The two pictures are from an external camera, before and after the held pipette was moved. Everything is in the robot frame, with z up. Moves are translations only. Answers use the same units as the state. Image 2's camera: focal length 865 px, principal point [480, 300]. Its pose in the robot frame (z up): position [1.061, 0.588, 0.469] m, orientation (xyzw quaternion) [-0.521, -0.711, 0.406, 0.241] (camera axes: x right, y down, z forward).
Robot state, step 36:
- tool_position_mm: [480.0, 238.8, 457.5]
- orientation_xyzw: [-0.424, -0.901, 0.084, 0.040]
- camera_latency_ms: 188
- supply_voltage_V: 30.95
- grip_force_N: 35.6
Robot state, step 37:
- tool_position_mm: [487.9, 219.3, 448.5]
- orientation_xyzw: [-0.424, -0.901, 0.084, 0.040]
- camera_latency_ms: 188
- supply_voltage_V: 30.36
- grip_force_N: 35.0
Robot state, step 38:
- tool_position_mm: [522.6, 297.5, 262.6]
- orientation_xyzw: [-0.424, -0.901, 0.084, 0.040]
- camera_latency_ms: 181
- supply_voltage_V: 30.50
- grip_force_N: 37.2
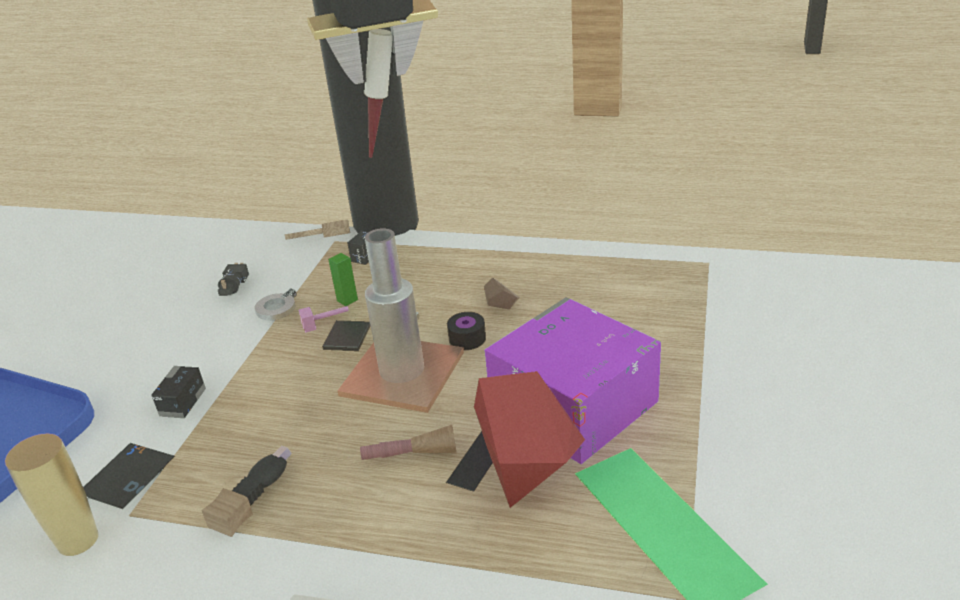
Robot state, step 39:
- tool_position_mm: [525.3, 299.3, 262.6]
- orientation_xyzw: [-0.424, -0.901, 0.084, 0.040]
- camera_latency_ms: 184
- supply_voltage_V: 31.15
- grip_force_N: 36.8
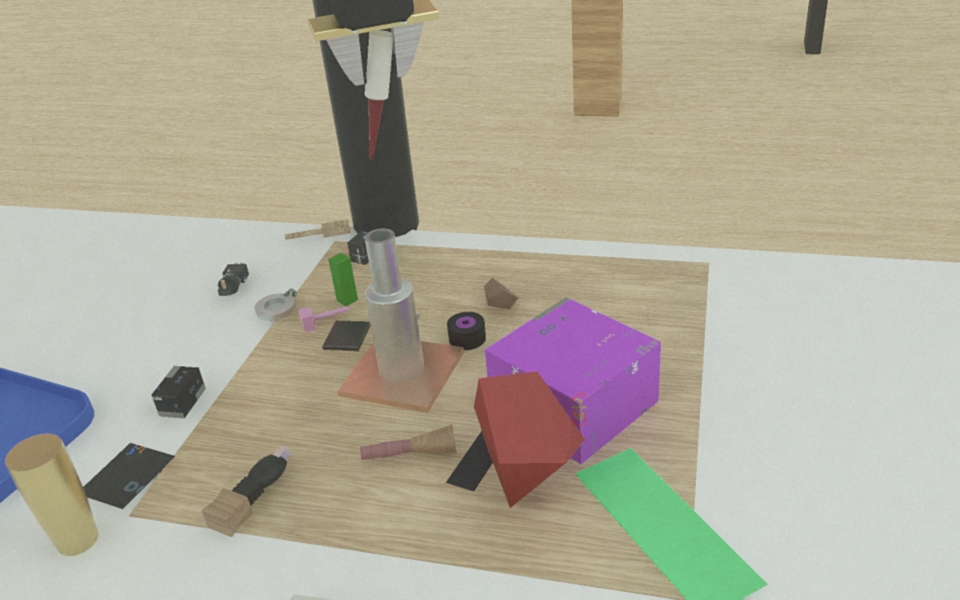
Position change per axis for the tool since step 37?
[37.4, 80.0, -185.9]
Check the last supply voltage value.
31.15 V
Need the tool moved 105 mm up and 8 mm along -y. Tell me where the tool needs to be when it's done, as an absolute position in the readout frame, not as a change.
[525.3, 291.3, 367.6]
